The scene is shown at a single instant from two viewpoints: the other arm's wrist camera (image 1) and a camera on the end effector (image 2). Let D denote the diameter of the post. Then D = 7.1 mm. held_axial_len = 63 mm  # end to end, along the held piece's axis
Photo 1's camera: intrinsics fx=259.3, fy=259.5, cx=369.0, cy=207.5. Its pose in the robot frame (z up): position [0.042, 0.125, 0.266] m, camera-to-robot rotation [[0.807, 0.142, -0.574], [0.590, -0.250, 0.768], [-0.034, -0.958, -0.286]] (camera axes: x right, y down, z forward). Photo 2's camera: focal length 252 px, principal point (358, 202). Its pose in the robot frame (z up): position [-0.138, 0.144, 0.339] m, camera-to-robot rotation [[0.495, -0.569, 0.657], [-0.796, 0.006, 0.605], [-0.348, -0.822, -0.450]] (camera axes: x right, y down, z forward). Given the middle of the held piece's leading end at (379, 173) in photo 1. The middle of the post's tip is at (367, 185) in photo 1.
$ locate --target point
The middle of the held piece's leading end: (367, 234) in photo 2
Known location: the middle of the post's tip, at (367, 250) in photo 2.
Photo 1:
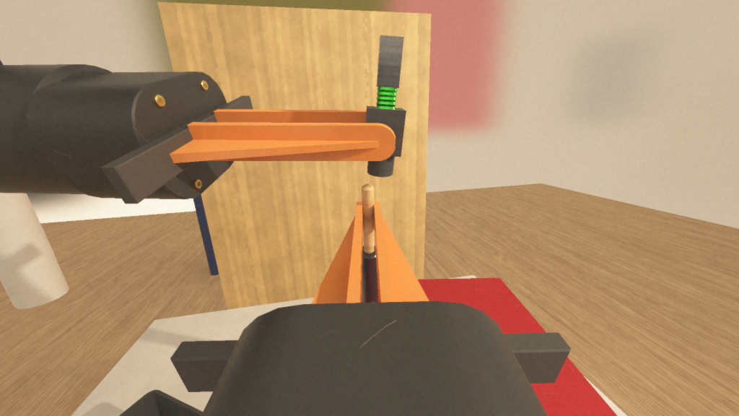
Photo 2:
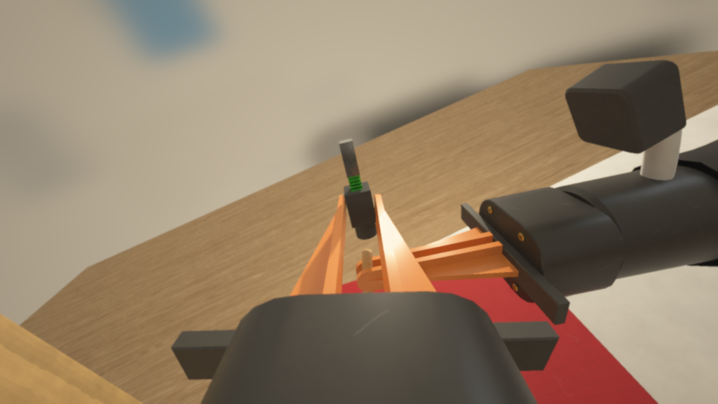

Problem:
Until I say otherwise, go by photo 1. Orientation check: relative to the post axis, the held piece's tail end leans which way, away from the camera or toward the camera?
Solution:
away
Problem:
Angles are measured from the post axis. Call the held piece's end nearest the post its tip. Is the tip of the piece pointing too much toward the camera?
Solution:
Yes
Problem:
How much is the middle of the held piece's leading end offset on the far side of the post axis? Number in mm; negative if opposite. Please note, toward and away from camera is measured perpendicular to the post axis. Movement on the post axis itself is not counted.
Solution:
-0.7
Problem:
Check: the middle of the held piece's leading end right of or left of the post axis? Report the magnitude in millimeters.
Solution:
6.9 mm right
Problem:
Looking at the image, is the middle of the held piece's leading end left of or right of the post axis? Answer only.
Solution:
right
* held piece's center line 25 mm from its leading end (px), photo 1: (383, 125)
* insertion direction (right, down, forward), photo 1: [0.01, 0.81, 0.58]
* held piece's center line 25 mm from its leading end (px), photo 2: (359, 200)
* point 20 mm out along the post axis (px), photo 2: (366, 224)
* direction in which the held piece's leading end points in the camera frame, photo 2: [0.21, 0.90, 0.37]
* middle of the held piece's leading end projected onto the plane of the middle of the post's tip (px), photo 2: (367, 244)
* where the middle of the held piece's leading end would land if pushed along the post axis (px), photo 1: (379, 186)
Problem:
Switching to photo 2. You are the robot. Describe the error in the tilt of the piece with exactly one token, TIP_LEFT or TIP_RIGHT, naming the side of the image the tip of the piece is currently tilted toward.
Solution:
TIP_RIGHT
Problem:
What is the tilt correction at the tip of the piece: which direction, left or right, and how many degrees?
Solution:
Left, 10°
